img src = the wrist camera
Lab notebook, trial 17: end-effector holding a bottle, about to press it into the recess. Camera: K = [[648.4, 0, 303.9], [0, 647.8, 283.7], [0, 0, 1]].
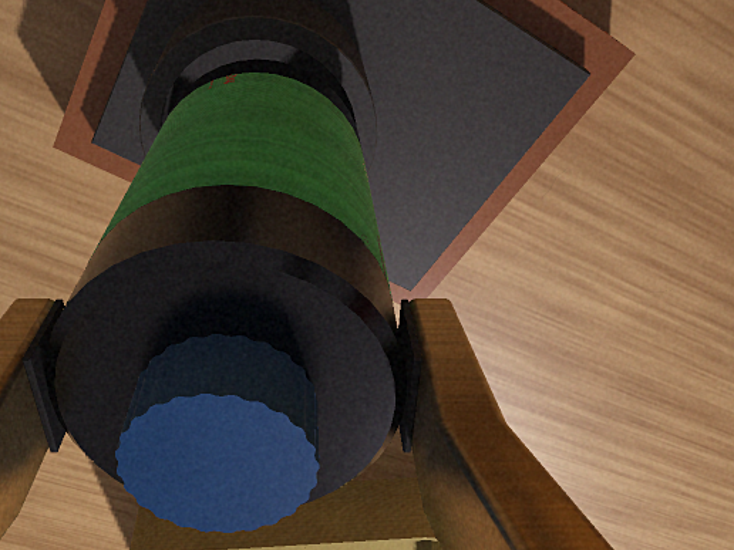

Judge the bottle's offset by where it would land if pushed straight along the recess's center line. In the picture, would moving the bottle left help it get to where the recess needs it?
Yes
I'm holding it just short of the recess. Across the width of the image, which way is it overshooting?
To the right.
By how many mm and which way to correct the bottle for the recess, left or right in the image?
1.3 mm left
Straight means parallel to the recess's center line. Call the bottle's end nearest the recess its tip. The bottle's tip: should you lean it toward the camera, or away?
toward
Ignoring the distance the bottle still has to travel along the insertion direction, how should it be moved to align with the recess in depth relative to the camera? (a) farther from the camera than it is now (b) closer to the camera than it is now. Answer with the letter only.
b
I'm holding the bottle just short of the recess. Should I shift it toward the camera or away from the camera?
I should shift it toward the camera.
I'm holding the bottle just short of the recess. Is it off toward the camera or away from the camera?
It's off away from the camera.
